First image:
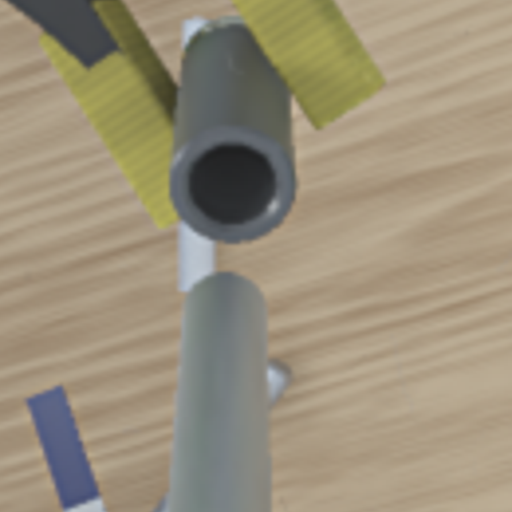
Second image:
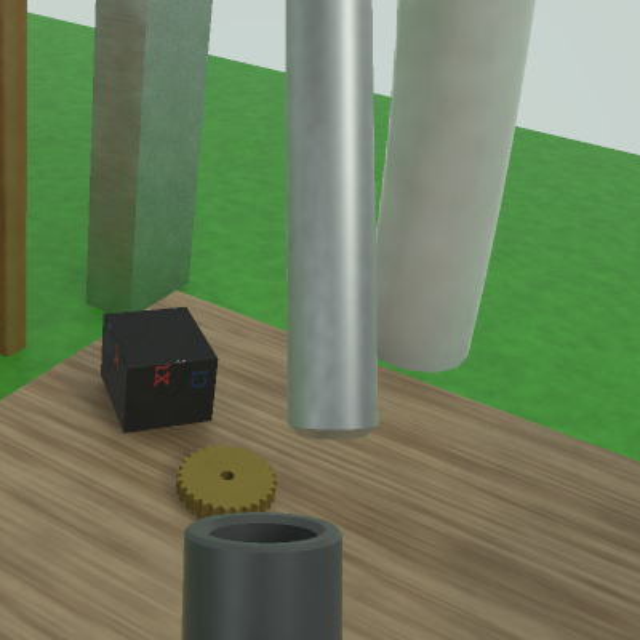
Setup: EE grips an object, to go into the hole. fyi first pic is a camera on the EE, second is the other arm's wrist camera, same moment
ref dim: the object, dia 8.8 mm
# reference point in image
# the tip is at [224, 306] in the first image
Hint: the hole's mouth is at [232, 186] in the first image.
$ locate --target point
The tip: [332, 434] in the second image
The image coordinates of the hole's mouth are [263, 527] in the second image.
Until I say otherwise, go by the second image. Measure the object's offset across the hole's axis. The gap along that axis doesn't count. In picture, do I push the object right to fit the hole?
No
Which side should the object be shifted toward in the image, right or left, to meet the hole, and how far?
Left, 6.3 mm
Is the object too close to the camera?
No.
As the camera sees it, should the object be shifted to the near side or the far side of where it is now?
the near side
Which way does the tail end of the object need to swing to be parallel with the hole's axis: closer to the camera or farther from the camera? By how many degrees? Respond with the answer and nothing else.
farther, 1 degree
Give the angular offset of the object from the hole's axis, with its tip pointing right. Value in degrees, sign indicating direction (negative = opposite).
1
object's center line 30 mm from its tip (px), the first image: [221, 452]
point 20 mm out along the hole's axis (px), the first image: [230, 269]
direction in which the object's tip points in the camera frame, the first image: [-0.02, -0.30, 0.95]
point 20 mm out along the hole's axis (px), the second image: [266, 297]
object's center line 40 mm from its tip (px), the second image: [328, 33]
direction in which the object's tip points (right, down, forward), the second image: [0.00, 1.00, -0.08]
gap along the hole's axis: 7.1 mm
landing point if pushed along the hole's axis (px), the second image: [332, 509]
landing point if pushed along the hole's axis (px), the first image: [225, 276]
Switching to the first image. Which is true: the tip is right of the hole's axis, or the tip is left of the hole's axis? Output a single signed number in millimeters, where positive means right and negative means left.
-0.5
